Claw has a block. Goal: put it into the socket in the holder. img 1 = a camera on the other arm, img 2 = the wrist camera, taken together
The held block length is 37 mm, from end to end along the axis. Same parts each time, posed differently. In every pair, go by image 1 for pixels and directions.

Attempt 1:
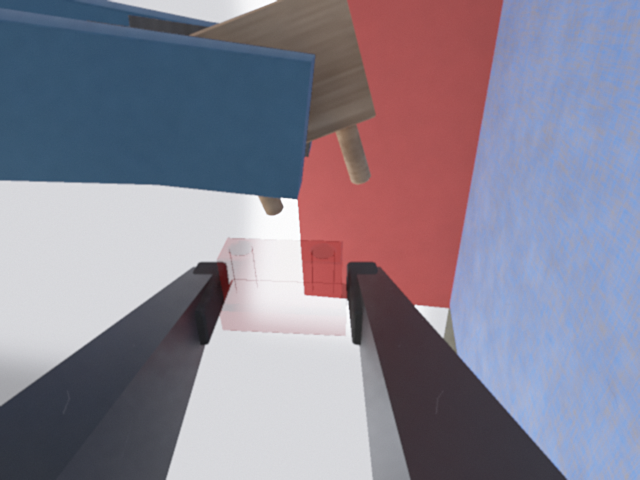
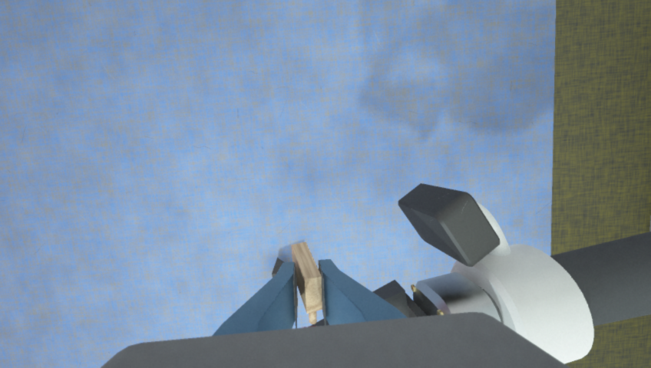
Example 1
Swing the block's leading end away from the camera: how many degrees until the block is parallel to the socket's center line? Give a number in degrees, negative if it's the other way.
3
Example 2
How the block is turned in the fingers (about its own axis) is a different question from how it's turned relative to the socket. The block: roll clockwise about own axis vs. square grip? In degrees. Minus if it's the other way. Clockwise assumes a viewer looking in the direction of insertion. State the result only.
-13
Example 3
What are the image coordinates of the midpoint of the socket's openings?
(281, 249)
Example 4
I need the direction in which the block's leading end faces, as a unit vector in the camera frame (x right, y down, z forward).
[0.32, 0.80, 0.50]

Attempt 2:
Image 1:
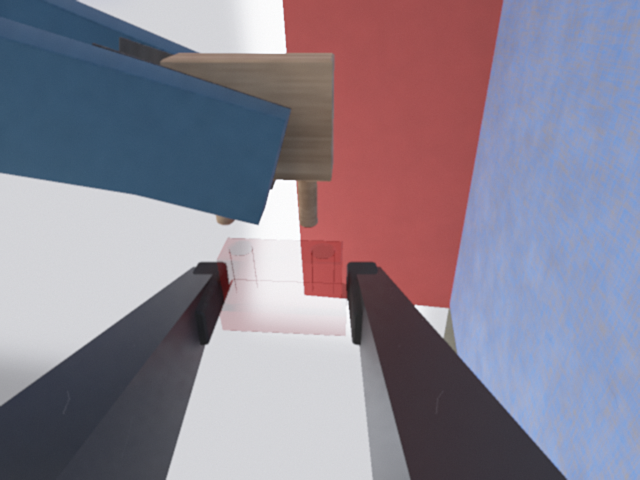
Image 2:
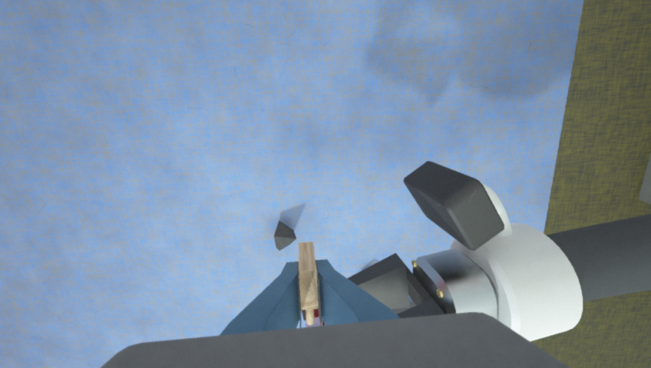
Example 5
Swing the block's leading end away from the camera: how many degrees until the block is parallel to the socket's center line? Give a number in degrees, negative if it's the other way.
0
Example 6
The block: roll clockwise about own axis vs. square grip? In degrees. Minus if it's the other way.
0
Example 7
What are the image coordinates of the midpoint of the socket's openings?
(281, 249)
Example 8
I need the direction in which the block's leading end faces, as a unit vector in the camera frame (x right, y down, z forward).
[0.01, 0.83, 0.55]

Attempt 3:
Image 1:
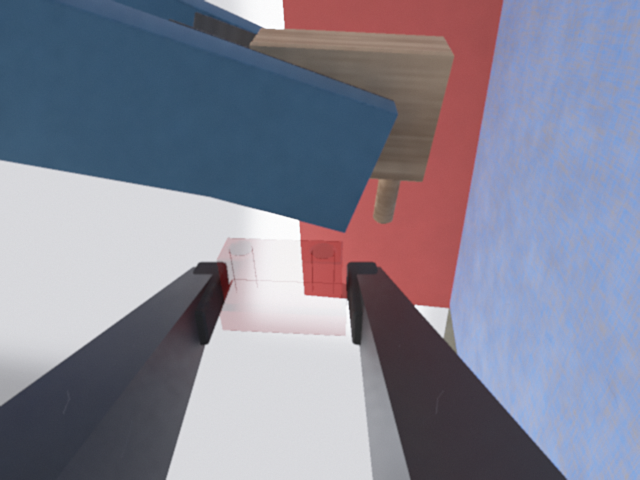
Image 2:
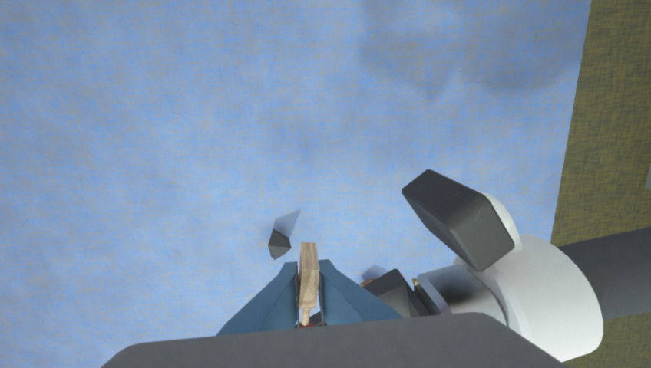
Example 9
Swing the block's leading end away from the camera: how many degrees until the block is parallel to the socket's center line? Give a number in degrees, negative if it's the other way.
-9
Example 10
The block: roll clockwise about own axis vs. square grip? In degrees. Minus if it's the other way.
0
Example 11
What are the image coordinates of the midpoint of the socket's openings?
(281, 249)
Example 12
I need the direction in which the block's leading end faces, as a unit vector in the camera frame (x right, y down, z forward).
[-0.03, 0.73, 0.68]

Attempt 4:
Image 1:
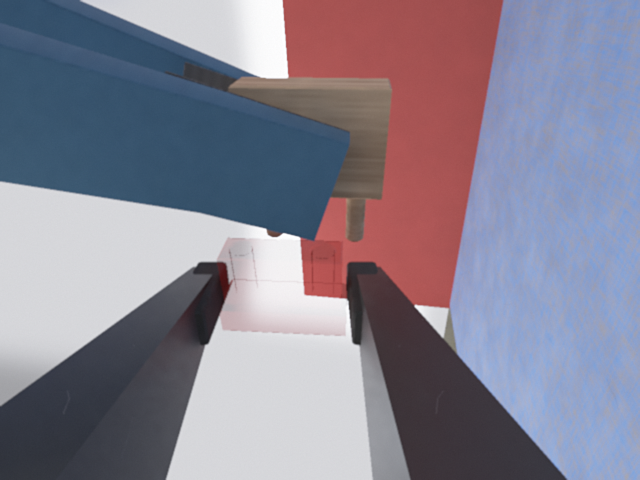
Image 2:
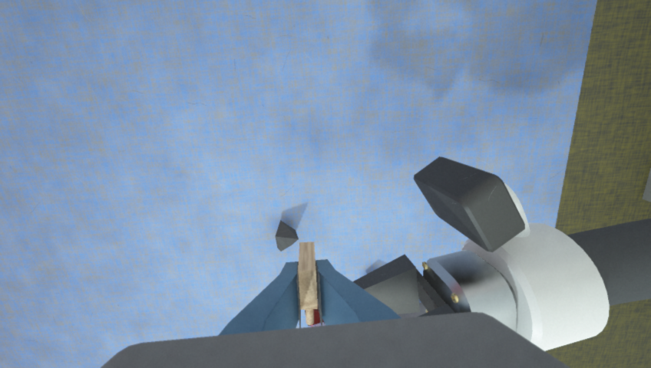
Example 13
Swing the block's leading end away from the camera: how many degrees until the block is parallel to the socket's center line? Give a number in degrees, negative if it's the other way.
0
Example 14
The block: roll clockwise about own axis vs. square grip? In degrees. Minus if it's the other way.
2
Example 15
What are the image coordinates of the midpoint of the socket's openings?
(281, 249)
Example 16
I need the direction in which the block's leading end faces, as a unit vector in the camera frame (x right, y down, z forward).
[0.01, 0.83, 0.55]
